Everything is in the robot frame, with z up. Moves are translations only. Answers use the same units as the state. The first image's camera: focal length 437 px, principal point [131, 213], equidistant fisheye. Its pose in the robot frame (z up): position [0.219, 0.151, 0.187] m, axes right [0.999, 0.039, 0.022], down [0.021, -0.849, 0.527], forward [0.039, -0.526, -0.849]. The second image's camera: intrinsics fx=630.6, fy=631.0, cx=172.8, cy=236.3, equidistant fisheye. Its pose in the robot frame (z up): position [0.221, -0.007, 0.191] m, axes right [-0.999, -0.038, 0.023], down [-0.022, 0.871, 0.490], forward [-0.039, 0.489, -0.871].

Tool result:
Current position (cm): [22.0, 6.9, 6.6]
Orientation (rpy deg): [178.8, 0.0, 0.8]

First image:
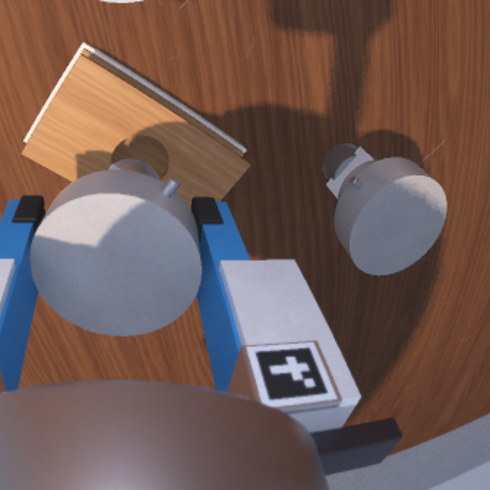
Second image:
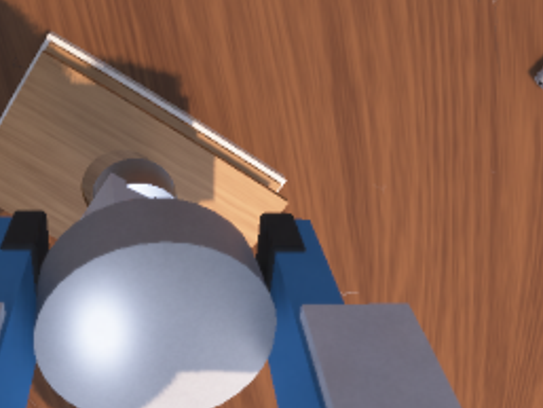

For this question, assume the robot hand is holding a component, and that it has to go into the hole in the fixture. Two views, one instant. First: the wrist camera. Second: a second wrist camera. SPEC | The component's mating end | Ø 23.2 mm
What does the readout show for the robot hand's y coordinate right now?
6.9 cm

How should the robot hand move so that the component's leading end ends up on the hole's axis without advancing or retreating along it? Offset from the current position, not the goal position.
[0.4, 0.4, 0.0]
